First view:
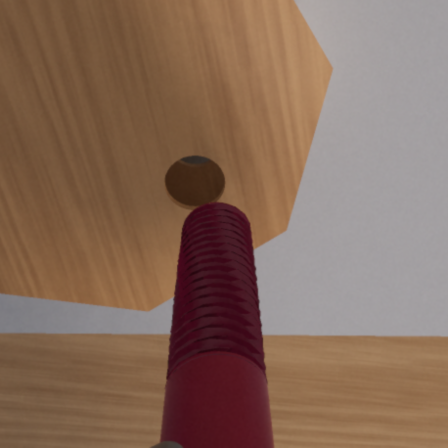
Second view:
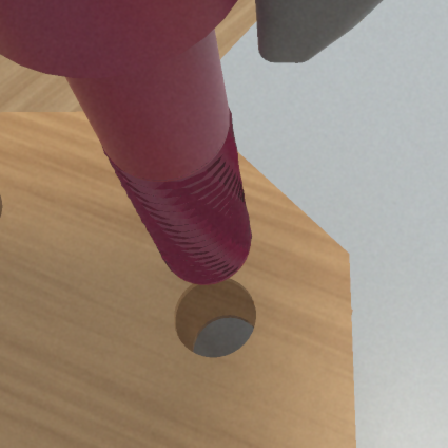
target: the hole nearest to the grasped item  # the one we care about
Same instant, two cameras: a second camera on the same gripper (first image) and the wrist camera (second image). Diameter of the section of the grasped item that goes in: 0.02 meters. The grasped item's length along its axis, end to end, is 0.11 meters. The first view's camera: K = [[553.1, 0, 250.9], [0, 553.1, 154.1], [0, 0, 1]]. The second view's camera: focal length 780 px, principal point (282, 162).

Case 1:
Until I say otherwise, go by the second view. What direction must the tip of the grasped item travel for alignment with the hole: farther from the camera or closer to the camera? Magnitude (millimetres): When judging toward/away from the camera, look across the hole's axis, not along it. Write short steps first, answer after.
The second view: tip at (206, 242), hole at (214, 316)
The first view: tip at (216, 230), hole at (194, 183)
Let g be the gap along the axis, d the offset away from the second view's camera, and s the offset to the right in the second view
s ≈ 3.5 mm
In the second view it looks 15.2 mm out along the axis: 0.28 g + 0.96 d - 0.03 s = 15.2
In the first view it looks 13.4 mm out along the axis: 0.44 g - 0.73 d + 0.52 s = 13.4
Solving: g = 35.6 mm, d = 5.6 mm
Final answer: Closer, 5.6 mm
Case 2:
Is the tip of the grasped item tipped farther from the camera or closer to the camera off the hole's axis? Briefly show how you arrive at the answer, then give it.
If it were straight, the grasped item would be seen about 22° from end-on
It's seen about 19° from end-on
Its back end leans 22 - 19 = 3° closer to the camera, so its tip points farther from the camera
Final answer: Farther
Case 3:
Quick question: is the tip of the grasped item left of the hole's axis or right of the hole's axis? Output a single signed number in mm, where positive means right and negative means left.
3.5
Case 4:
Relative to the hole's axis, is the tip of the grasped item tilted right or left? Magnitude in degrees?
Right, 1 deg
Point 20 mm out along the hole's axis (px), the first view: (194, 211)
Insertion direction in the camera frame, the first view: [-0.09, -0.39, 0.92]
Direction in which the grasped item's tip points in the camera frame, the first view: [-0.06, -0.41, 0.91]
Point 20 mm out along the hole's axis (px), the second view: (206, 292)
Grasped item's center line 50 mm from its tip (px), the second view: (171, 140)
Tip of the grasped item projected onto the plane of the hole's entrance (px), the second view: (221, 291)
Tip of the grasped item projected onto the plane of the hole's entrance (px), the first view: (212, 177)
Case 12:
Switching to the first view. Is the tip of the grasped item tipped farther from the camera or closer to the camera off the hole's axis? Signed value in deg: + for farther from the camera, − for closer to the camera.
-1
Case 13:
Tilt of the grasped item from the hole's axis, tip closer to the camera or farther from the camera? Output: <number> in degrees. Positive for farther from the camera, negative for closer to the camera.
-1
